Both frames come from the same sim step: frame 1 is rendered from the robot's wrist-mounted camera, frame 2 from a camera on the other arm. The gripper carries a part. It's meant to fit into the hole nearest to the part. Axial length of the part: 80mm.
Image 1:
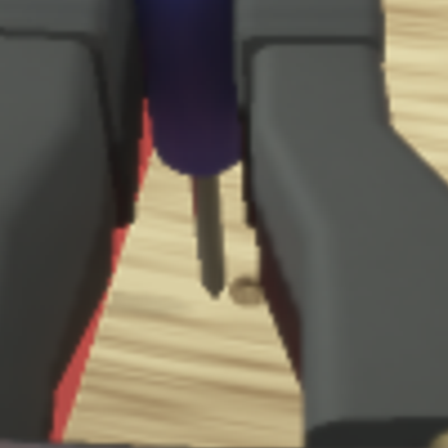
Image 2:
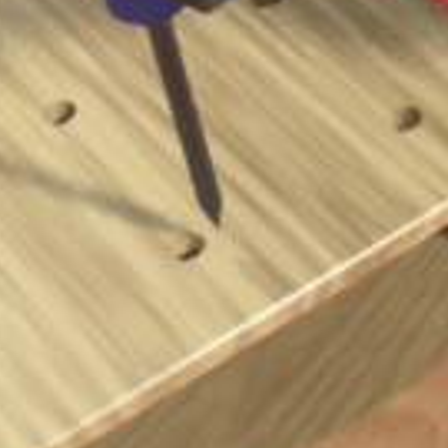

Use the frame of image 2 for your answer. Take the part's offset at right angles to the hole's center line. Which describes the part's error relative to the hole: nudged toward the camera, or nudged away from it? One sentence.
It's nudged toward the camera.

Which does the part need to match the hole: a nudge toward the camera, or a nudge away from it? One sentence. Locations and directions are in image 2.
It needs a nudge away from the camera.

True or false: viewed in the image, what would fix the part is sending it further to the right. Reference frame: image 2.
False
